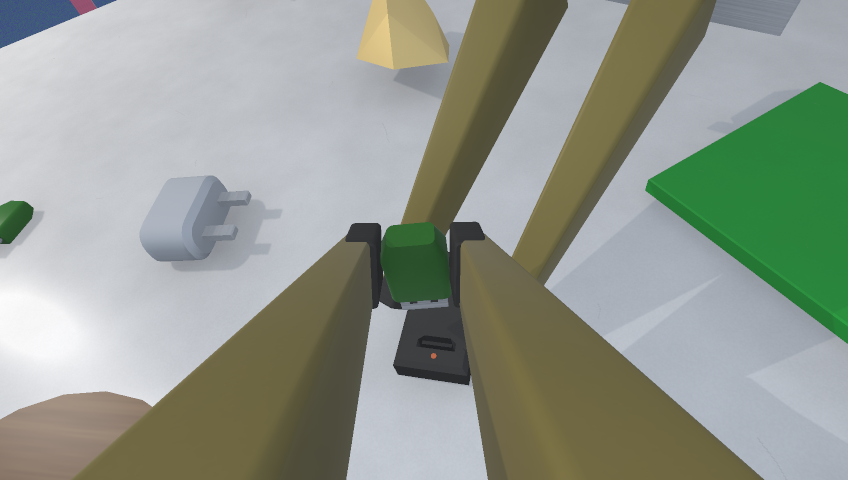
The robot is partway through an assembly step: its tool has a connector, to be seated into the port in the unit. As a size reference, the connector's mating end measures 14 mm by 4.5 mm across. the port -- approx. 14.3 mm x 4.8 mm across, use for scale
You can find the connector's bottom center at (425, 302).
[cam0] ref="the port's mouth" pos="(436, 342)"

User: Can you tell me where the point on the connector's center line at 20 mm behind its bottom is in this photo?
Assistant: (416, 265)
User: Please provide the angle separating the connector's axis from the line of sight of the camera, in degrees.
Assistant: 31
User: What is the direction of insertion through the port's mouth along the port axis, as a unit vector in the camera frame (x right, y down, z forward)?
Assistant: [0.16, 0.61, 0.77]
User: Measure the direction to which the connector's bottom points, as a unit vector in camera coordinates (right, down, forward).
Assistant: [0.12, 0.61, 0.78]
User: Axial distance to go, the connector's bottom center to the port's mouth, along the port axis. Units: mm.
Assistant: 33 mm
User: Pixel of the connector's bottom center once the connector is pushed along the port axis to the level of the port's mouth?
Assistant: (439, 349)
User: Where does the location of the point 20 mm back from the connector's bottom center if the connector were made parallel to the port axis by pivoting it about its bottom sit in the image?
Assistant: (414, 265)
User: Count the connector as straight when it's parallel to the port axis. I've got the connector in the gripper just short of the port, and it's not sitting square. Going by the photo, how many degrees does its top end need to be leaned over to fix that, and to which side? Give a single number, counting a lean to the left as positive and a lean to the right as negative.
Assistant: 2°
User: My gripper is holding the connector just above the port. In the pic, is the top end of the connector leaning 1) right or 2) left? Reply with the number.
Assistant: 1
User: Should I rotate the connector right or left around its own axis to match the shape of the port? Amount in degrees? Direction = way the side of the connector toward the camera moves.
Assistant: 13° left
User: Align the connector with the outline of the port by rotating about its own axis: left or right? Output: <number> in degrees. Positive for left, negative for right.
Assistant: 13
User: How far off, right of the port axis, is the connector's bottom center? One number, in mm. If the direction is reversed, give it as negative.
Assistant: 0
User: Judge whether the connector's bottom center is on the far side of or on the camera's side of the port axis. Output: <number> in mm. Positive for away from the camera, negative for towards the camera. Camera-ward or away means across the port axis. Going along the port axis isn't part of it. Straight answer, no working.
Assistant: -3
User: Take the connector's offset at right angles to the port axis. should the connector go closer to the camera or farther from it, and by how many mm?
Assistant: farther from the camera, 3 mm
